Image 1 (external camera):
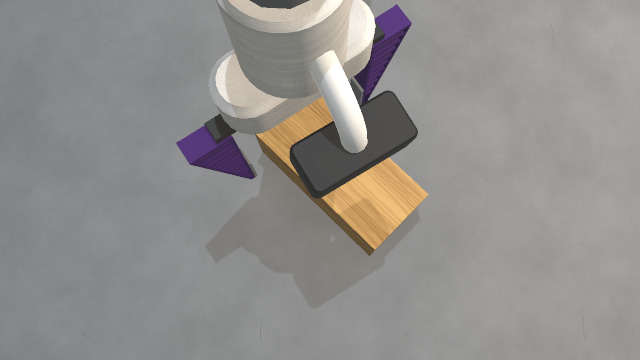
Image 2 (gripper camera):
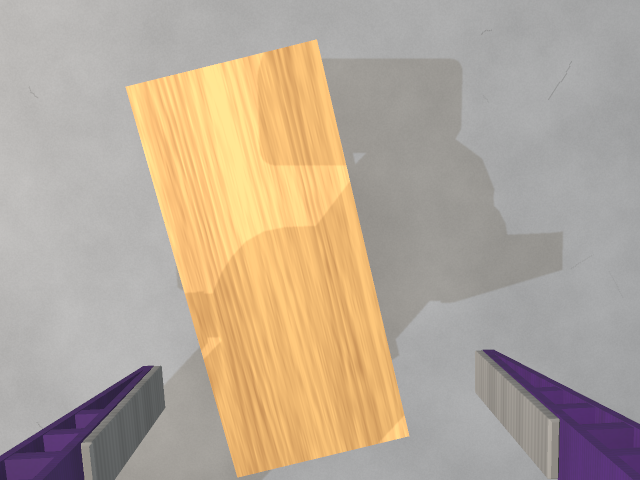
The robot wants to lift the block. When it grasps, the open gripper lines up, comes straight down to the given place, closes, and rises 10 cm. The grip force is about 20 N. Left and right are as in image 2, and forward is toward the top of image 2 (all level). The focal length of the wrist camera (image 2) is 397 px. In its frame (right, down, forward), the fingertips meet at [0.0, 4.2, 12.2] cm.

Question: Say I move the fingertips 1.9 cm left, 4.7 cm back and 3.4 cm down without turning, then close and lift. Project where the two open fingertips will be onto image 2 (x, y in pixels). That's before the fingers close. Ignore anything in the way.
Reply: [153, 458] and [389, 446]

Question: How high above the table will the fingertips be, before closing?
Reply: 3.7 cm

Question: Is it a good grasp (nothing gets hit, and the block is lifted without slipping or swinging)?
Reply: No.

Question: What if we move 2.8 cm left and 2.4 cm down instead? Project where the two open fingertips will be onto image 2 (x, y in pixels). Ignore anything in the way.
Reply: [112, 355] and [372, 343]

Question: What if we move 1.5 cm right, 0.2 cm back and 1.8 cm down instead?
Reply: [225, 368] and [494, 355]

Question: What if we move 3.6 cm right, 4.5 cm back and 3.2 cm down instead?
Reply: [289, 455] and [526, 443]

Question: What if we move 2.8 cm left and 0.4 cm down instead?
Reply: [77, 381] and [380, 366]

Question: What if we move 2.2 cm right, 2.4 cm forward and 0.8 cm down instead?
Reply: [239, 300] and [534, 287]
